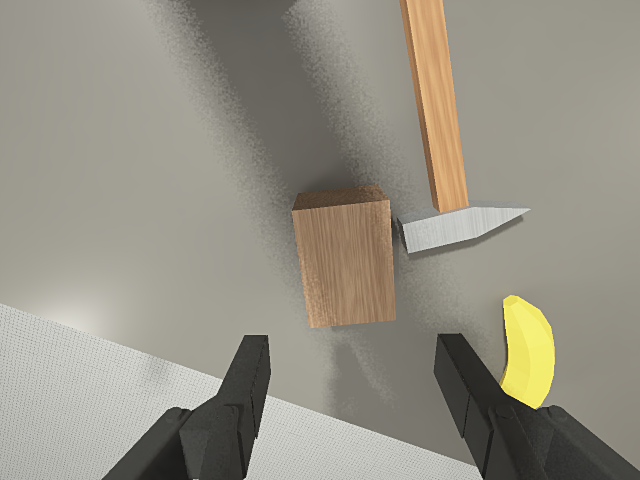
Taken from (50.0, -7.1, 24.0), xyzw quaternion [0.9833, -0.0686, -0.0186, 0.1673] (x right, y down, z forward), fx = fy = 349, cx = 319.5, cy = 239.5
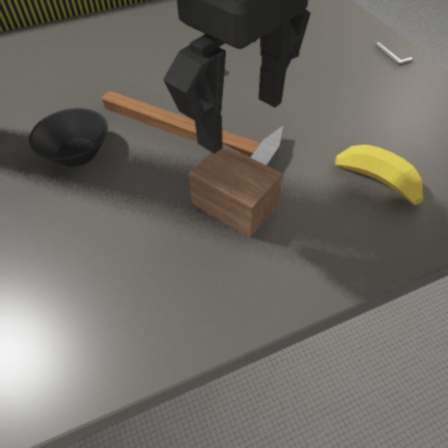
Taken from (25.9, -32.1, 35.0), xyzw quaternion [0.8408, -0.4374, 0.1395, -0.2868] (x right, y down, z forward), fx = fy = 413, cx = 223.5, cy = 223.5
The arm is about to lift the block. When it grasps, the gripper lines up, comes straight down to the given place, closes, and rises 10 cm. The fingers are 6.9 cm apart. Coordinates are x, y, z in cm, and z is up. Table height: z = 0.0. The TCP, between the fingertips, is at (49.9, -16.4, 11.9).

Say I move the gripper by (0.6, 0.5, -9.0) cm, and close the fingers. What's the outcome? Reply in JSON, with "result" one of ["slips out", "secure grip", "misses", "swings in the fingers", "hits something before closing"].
{"result": "secure grip"}
